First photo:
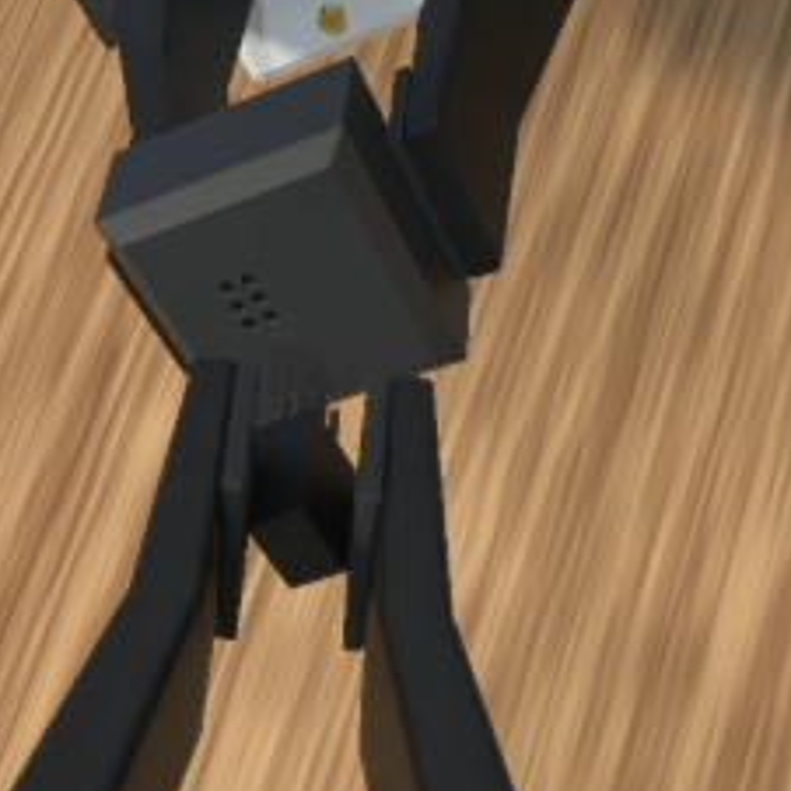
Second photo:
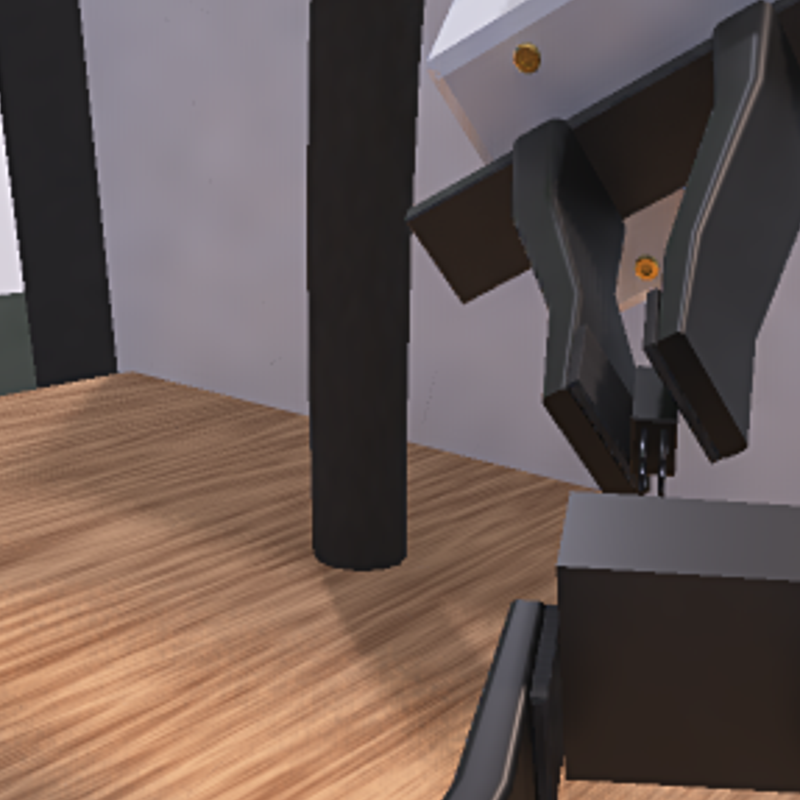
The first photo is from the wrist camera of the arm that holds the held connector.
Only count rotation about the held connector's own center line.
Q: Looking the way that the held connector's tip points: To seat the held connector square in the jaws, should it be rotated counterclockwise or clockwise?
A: Clockwise
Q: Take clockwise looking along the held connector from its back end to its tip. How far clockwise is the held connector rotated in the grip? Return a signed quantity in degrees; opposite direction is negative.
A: -31.6
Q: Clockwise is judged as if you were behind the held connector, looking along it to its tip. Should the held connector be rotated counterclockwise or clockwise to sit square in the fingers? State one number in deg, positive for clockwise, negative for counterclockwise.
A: 31.6
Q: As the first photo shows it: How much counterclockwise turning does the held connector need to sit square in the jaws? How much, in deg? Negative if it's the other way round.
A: -31.6
